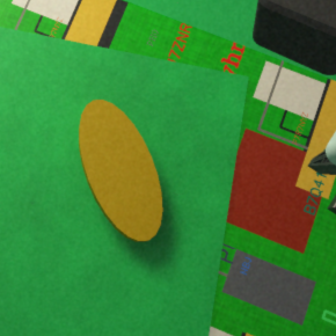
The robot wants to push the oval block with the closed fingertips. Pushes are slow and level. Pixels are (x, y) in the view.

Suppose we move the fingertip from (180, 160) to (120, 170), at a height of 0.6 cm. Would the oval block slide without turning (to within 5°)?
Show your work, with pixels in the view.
In the view, it goes mostly left.
The center of mass is at (119, 170).
The push's line passes through the center of mass.
Pushing left, through the center of mass, slides it with almost no turn.
Answer: Yes.
